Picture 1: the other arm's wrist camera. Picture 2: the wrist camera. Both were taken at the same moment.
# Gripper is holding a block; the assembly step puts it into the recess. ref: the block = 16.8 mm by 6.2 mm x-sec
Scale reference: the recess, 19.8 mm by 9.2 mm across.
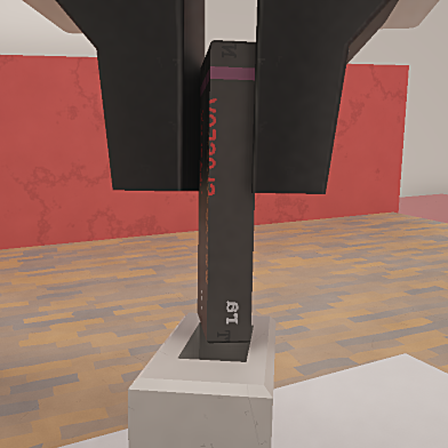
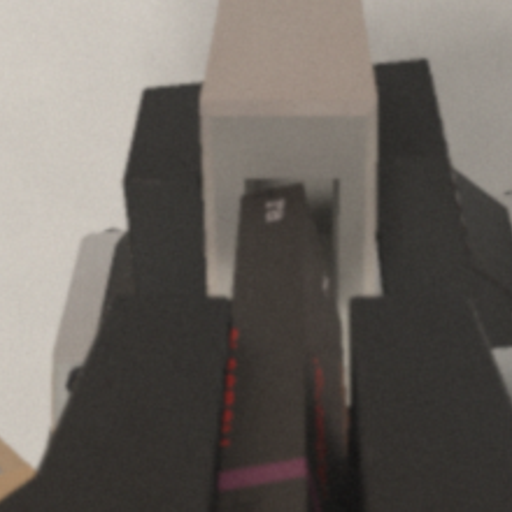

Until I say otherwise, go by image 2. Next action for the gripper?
Turn the block 13° clockwise, as seen from its back end. Move the block 2 mm away from the camera. Then slide it straight in.
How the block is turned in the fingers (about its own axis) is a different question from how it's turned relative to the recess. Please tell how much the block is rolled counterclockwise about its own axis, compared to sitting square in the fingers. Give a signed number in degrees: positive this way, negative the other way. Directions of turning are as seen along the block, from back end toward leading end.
13
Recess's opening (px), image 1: [219, 339]
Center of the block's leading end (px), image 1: [221, 327]
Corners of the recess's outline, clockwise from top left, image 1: [199, 322], [253, 325], [246, 362], [177, 358]
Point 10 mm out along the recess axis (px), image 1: [221, 274]
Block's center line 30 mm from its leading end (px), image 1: [225, 126]
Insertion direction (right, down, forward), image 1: [-0.02, 0.99, 0.16]
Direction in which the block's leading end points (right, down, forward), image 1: [-0.02, 0.99, 0.17]
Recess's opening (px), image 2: [292, 265]
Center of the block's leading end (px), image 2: [292, 257]
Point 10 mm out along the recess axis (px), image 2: [292, 329]
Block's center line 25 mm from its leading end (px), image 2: [291, 450]
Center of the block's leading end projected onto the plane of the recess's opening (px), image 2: [292, 249]
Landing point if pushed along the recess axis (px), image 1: [221, 336]
